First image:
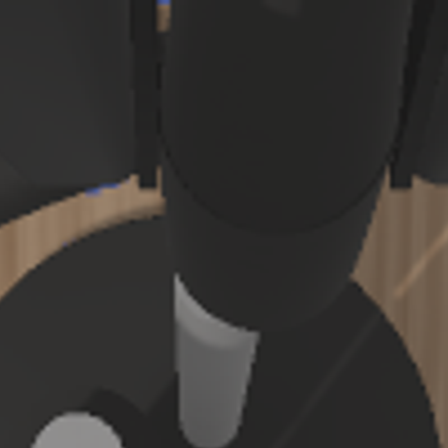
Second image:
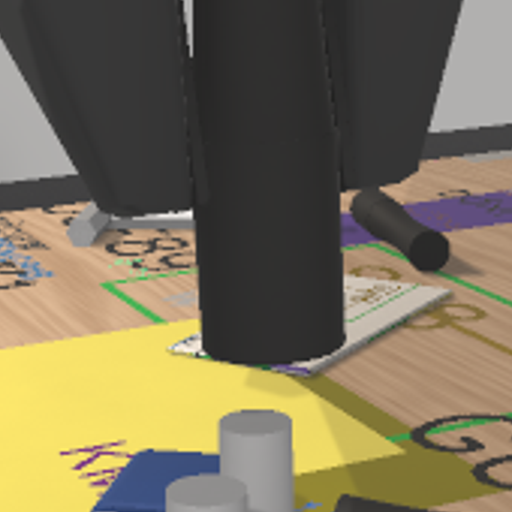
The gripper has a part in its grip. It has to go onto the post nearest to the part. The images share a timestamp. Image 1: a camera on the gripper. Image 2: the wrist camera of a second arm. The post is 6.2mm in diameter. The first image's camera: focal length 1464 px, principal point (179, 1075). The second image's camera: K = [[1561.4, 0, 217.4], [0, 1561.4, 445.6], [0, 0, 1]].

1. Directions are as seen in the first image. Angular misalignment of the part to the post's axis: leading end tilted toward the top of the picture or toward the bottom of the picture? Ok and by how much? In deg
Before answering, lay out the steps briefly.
Leading end at (264, 224)
20 mm back along its center line: (282, 76)
If it were straight, that would be at (285, 105)
The difference has a component of 29.4 px toward the top of the picture
At about 24.73 px/mm, that's 29.4 / 24.73 = 1.2 mm
Its tail end leans asin(1.2 / 20) = 3° that way, so its leading end points toward the bottom of the picture
Answer: Down, 3 degrees
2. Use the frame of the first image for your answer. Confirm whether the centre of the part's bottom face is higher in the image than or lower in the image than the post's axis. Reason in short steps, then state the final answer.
Leading end at (264, 224), post at (222, 270)
Gap along the axis ≈ 5.8 mm
Pushed straight on, it lands at (260, 250)
Its miss has a component of 20.1 px toward the top of the picture
Scale that way ≈ 17.55 px/mm
Offset = 20.1 / 17.55 = 1.1 mm
Answer: Higher
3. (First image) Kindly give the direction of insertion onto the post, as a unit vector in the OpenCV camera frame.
[0.01, -0.28, 0.96]
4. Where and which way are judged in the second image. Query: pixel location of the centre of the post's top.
(255, 421)
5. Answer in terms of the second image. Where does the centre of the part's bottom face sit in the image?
(273, 347)
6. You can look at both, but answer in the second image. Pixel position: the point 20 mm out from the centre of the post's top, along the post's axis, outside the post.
(249, 183)
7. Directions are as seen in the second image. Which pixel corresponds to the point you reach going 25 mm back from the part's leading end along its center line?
(257, 37)
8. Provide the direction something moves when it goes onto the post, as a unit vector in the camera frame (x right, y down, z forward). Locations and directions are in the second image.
[0.03, 0.93, 0.36]
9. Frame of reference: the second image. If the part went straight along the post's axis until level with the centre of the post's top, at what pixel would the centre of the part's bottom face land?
(275, 412)
